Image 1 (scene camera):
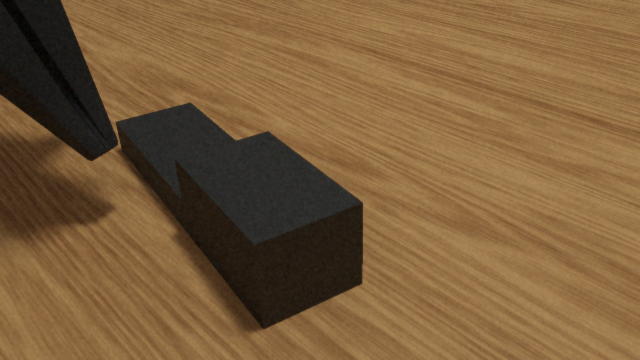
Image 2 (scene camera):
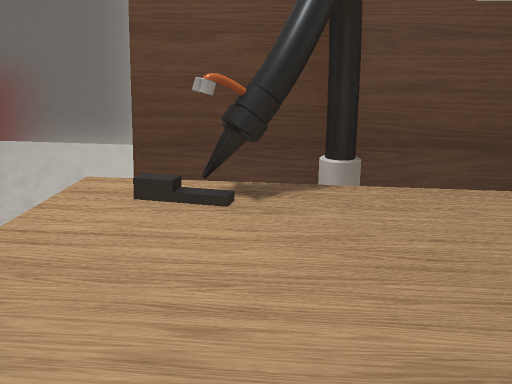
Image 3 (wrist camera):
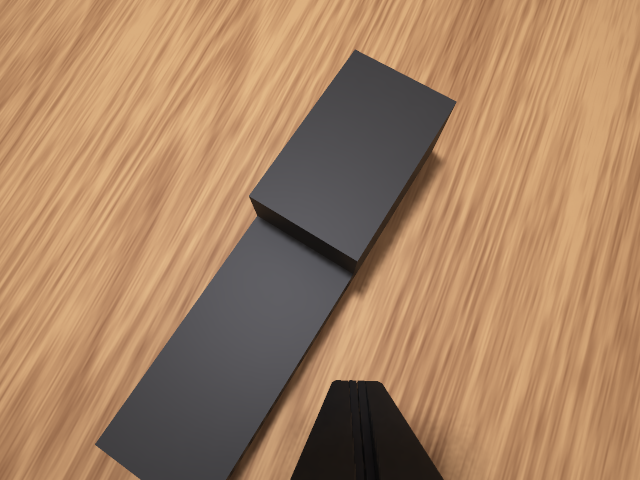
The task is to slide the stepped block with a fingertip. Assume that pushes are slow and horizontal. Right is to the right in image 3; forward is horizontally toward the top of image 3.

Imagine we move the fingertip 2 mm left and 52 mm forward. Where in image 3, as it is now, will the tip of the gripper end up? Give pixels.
[346, 221]

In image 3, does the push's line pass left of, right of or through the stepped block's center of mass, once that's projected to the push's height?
Right of it

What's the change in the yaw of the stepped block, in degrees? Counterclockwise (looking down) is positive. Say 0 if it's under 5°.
8
